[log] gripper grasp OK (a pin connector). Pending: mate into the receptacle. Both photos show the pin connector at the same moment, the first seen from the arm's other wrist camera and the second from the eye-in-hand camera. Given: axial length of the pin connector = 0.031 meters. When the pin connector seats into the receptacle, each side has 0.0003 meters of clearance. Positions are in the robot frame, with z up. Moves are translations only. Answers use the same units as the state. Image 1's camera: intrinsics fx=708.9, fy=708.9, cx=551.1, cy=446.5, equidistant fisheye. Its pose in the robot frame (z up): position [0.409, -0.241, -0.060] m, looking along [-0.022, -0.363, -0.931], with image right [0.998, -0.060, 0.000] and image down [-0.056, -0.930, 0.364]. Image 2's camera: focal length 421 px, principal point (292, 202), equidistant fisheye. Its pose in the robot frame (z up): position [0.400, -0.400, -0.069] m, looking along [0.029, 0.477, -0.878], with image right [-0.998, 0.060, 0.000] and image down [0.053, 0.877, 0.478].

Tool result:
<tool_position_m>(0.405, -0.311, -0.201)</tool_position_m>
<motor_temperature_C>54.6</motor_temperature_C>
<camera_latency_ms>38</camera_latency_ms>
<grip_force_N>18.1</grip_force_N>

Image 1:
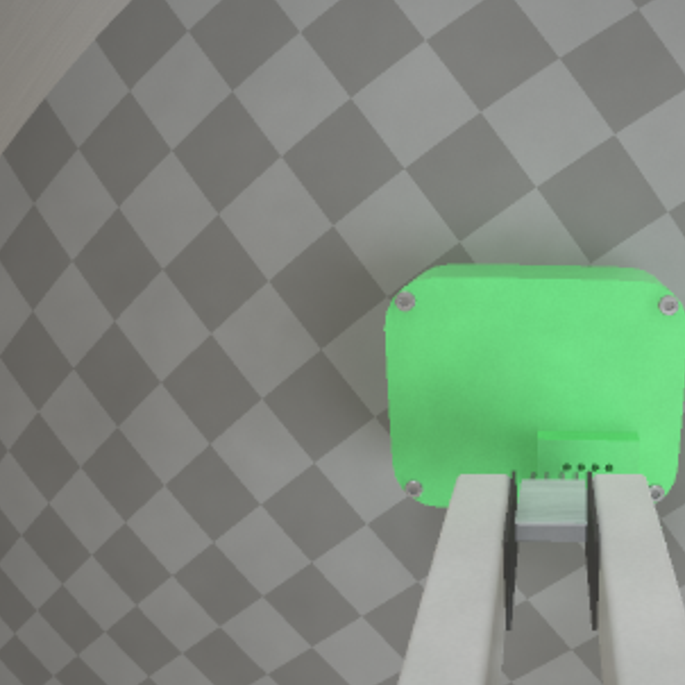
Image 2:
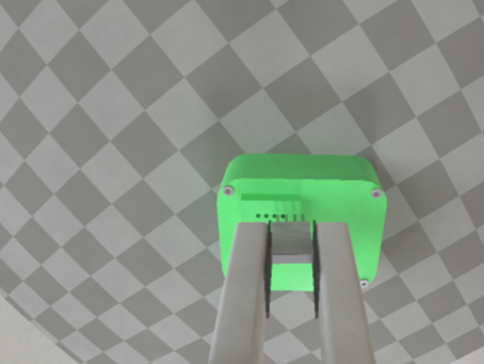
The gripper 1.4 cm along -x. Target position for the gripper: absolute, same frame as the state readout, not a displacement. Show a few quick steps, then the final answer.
Now at (0.405, -0.311, -0.201)
Move by (-0.014, 0.000, 0.000)
x: 0.405 - 0.014 = 0.391
y: -0.311 + 0.000 = -0.311
z: -0.201 + 0.000 = -0.201
Answer: (0.391, -0.311, -0.201)
